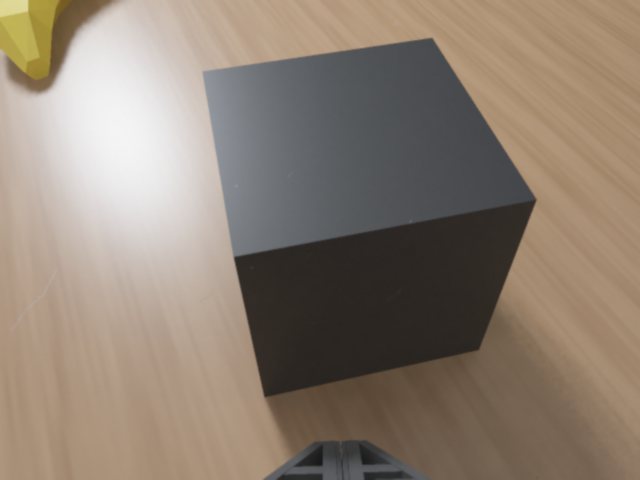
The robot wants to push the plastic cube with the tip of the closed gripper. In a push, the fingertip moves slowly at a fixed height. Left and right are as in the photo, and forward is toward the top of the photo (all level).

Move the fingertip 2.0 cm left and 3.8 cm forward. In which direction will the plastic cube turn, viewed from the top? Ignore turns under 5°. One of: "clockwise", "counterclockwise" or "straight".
clockwise
